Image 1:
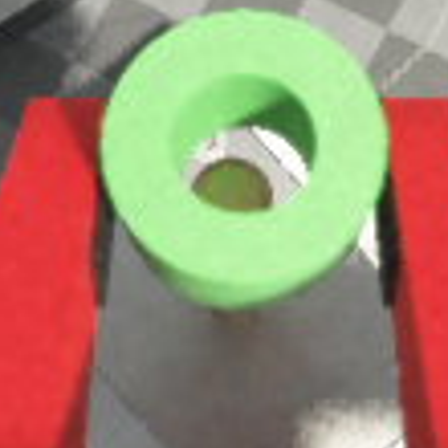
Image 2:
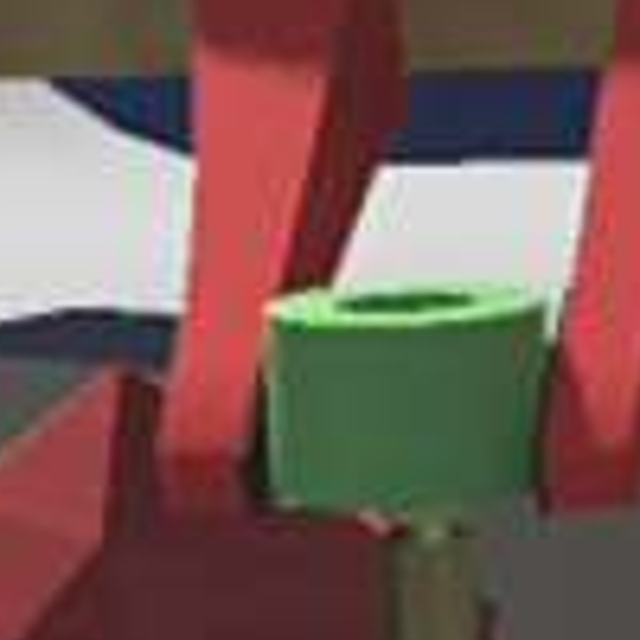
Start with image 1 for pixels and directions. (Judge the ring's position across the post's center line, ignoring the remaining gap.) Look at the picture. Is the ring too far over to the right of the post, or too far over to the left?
right
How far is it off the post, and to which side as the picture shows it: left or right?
1 mm to the right
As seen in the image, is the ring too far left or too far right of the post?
Too far right
